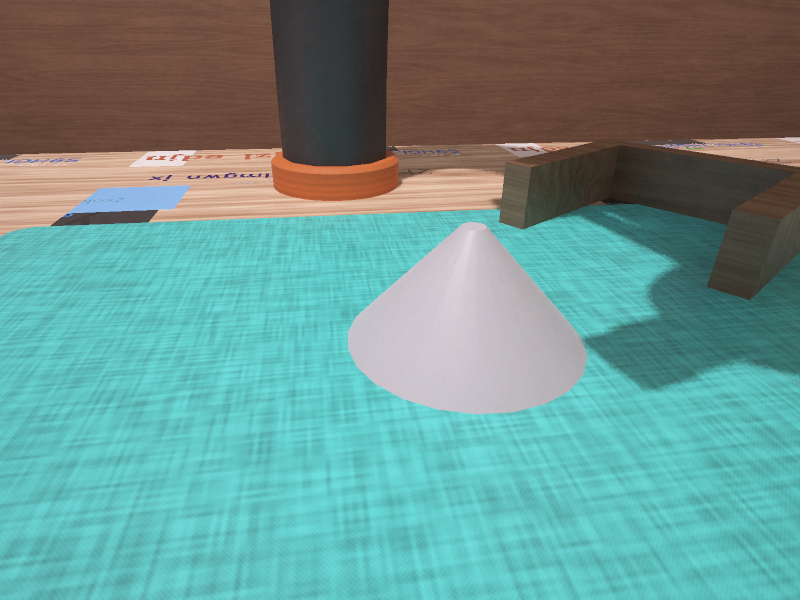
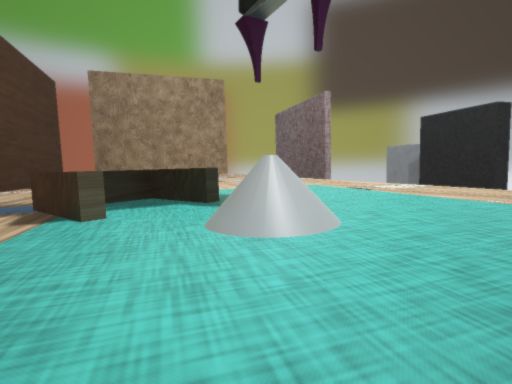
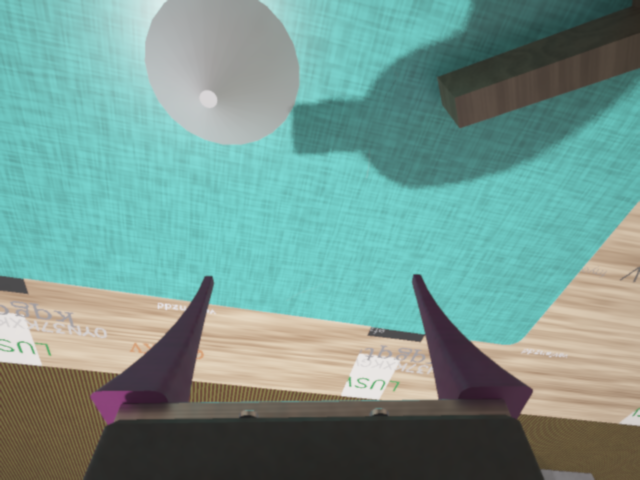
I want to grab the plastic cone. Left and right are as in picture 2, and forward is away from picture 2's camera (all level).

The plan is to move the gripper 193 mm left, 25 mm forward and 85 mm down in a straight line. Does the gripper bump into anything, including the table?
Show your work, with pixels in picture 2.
Path of the gripper's tip: (283, 68) to (75, 178)
Height above the table: 113 mm to 28 mm
After 197 mm, a finger hits the U-shaped block at (91, 171).
Answer: Yes.
